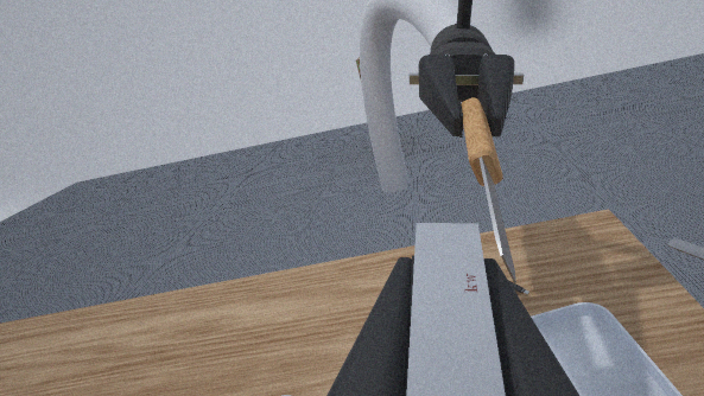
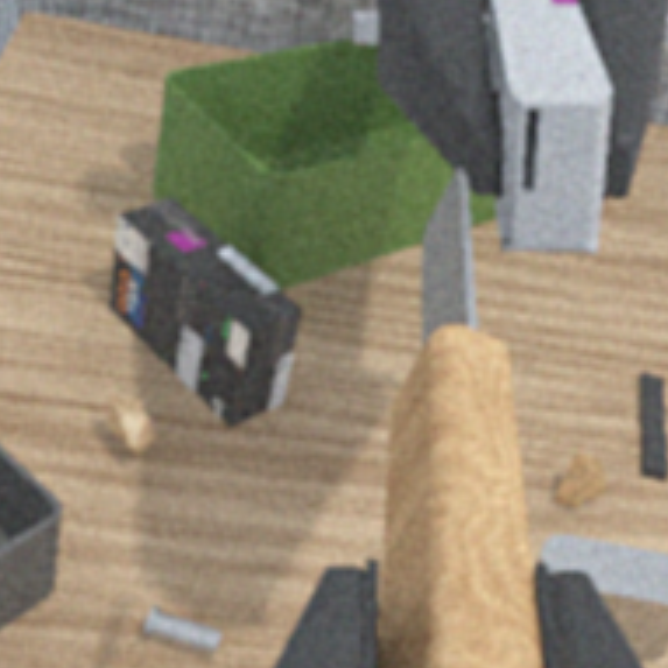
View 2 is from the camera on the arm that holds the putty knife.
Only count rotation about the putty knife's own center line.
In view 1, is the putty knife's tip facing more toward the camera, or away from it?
Toward
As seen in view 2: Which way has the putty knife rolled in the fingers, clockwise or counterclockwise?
Clockwise
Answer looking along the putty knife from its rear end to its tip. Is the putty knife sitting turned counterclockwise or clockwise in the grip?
Clockwise
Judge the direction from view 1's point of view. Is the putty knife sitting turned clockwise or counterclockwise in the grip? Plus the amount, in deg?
Counterclockwise, 24°
